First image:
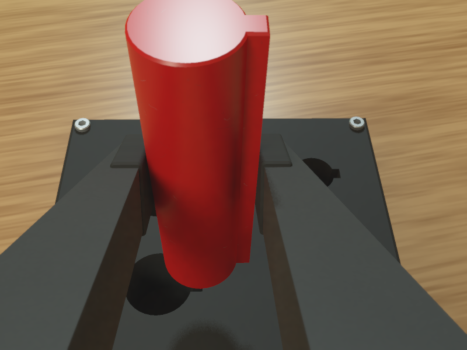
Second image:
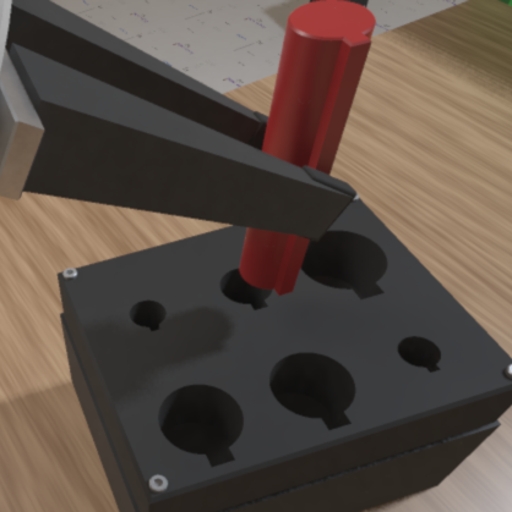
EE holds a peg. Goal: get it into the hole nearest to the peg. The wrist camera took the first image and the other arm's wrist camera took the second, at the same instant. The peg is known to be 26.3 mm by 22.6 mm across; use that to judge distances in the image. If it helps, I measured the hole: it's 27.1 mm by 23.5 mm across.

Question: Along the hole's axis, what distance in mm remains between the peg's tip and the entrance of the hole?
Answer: 22.2 mm
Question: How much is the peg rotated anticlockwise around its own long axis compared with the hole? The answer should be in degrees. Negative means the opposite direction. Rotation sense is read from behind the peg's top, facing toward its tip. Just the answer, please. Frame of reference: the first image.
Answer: 0
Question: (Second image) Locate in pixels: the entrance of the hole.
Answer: [246, 285]
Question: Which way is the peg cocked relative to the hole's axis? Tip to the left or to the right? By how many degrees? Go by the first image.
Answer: 0°
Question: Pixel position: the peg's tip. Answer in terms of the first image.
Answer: [201, 255]
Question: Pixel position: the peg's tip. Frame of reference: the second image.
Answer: [268, 270]
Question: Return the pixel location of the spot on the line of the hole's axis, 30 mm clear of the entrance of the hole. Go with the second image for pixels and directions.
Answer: [258, 229]
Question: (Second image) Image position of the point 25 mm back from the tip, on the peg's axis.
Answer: [281, 217]
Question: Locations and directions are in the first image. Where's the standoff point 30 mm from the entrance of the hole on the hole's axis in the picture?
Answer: [148, 238]
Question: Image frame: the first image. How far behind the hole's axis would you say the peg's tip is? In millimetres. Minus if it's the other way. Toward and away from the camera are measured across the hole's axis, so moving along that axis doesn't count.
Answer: -4.1
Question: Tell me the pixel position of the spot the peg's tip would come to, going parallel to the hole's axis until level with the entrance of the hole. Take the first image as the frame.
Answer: [202, 286]
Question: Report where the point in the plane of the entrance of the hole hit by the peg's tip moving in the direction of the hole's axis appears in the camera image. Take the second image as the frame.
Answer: [258, 309]
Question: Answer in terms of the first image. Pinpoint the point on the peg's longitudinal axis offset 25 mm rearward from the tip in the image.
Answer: [198, 211]
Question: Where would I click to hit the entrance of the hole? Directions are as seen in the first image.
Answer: [158, 283]
